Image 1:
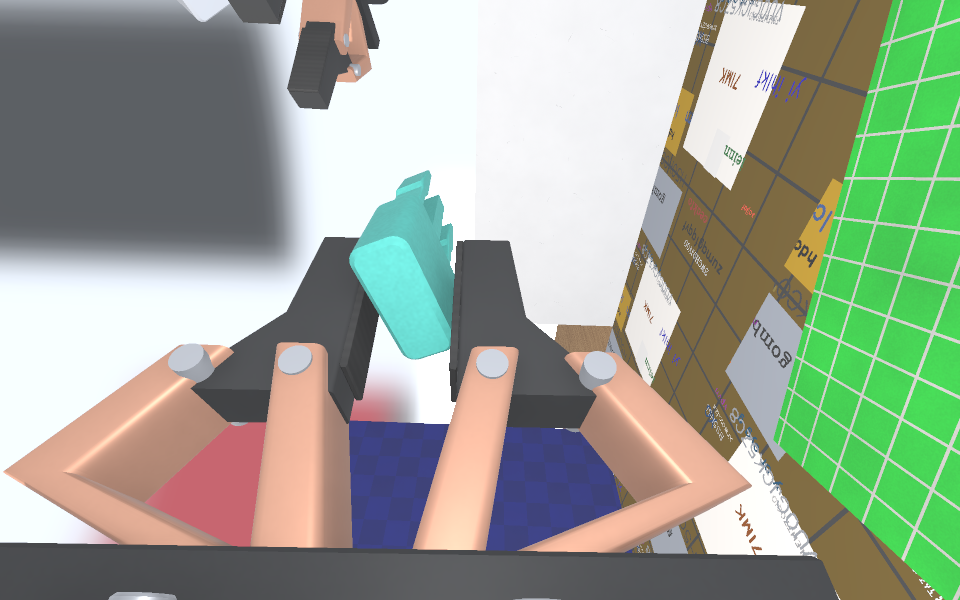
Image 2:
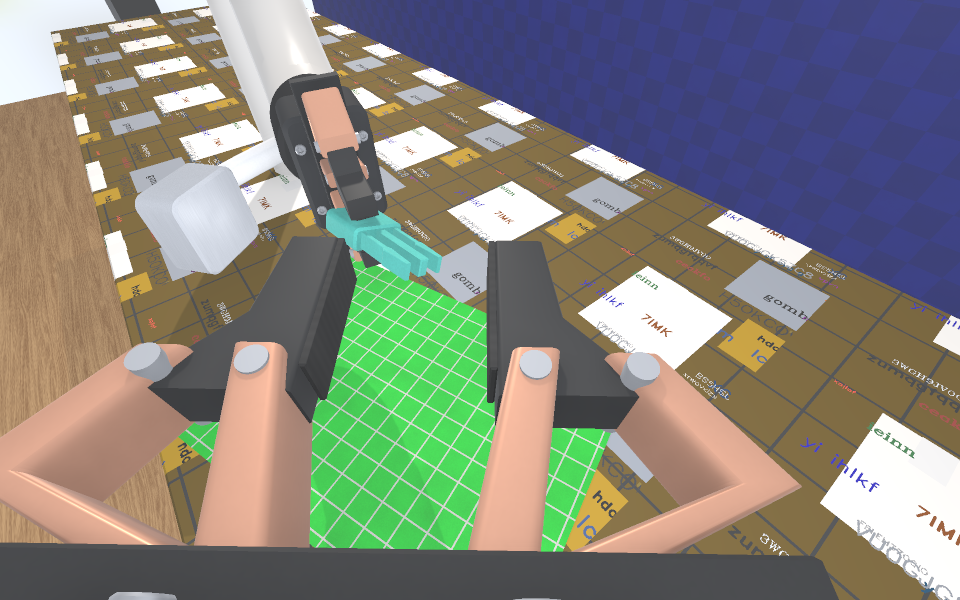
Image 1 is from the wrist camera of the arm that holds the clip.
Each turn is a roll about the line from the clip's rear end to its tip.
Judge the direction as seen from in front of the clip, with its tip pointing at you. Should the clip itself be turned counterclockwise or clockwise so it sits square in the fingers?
counterclockwise
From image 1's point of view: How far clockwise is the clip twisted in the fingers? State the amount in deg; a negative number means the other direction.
-21.5
